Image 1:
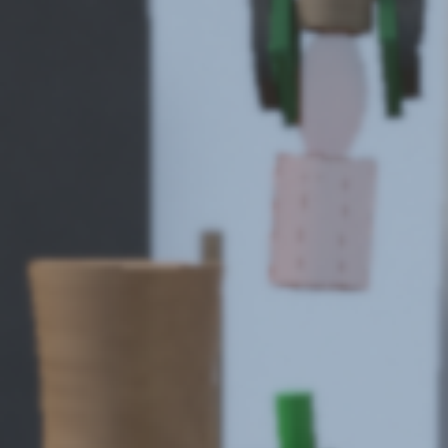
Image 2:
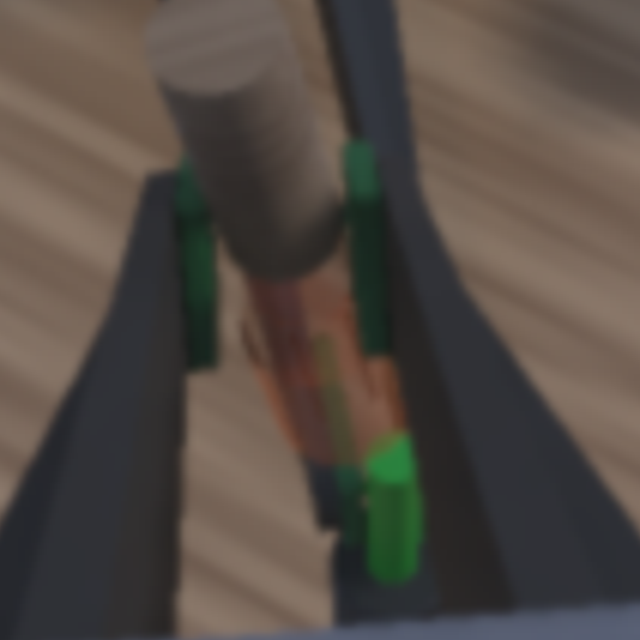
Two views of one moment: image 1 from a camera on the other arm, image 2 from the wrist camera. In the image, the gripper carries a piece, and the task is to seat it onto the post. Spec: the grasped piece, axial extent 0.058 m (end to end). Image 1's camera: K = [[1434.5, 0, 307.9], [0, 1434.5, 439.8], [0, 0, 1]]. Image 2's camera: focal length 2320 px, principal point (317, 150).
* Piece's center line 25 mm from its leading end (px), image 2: (297, 266)
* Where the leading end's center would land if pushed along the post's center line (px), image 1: (326, 390)
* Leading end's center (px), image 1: (318, 287)
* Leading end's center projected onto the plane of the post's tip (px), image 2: (347, 461)
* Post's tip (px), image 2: (393, 457)
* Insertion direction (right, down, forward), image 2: [0.02, 0.52, 0.85]

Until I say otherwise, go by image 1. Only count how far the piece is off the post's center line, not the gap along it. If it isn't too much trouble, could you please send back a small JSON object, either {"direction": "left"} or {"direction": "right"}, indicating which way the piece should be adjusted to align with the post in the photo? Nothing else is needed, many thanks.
{"direction": "left"}

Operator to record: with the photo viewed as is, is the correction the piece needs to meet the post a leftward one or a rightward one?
Leftward
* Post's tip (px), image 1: (293, 392)

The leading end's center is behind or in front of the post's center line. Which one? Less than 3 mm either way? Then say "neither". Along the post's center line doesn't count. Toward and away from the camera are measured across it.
neither
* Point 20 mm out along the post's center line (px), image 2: (395, 361)

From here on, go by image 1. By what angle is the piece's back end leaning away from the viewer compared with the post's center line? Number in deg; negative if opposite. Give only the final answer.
-1.2
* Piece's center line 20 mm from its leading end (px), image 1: (328, 125)
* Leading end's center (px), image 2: (346, 400)

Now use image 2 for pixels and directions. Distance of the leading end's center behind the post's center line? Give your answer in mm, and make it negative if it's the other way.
-0.4
